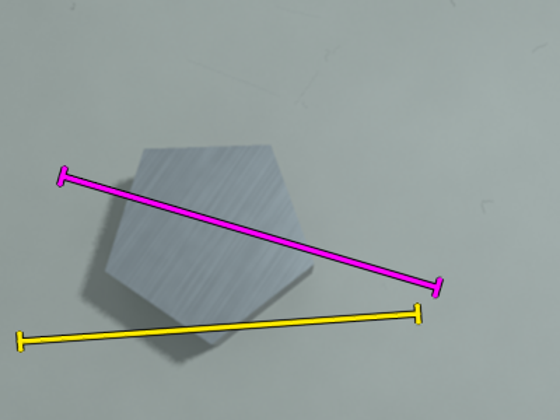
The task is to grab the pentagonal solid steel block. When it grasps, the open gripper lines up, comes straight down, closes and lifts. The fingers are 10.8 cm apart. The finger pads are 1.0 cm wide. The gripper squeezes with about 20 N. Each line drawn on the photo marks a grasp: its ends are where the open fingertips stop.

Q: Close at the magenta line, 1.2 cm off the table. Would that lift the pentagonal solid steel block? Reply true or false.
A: true
